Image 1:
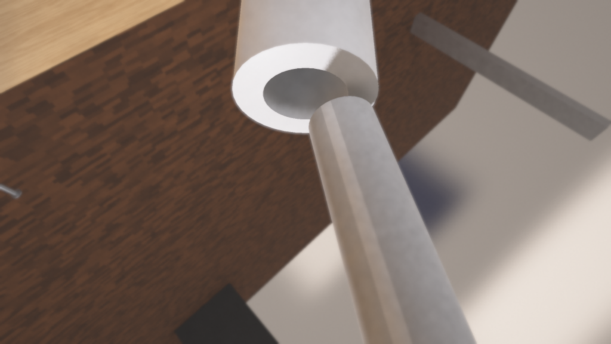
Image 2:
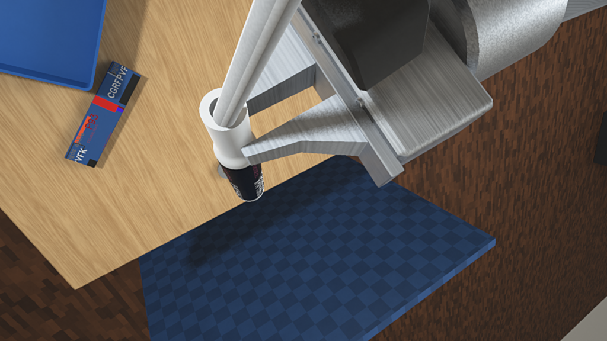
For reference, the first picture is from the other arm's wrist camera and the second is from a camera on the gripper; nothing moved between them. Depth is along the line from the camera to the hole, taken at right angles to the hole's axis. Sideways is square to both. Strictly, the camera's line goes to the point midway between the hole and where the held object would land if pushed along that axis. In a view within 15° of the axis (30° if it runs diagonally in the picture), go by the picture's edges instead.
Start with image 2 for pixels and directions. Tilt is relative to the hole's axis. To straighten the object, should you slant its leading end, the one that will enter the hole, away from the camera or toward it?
toward

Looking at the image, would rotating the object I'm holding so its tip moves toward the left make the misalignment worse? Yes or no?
Yes

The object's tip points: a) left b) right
a

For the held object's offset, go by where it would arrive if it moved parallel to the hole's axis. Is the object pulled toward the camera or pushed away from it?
pulled

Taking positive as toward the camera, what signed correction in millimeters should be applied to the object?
-4.2 mm

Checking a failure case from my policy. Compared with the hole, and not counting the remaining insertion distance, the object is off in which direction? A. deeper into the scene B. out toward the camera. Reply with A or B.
B
